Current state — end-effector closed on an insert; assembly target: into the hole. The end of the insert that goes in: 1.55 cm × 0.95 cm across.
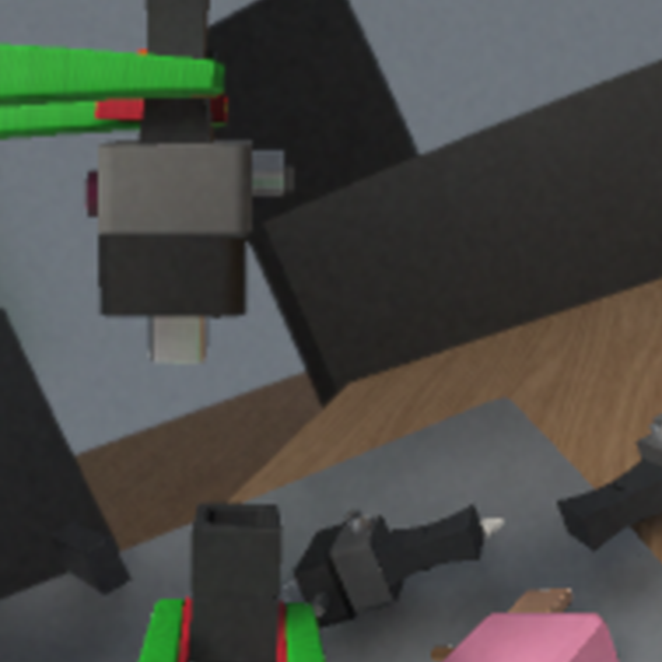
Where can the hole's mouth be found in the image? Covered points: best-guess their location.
(237, 515)

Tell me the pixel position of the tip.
(179, 353)

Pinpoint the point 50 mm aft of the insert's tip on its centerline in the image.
(178, 63)

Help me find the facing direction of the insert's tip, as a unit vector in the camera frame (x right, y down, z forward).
[-0.01, 0.94, 0.35]

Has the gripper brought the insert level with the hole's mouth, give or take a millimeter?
no

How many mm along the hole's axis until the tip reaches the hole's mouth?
28 mm

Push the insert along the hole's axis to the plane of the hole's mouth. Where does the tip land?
(176, 513)

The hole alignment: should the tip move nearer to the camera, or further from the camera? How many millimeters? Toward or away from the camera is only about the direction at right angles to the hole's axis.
Can't tell exactly from this view: somewhere between 6 mm nearer and 6 mm further. A closer look or another angle would help.

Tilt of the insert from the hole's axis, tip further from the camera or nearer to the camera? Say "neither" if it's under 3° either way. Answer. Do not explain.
further

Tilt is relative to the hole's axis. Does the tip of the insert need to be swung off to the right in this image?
No.

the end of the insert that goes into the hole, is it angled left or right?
right

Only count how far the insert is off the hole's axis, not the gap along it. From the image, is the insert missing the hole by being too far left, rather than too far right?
Yes

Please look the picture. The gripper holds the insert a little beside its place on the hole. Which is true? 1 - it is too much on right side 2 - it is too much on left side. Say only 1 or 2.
2
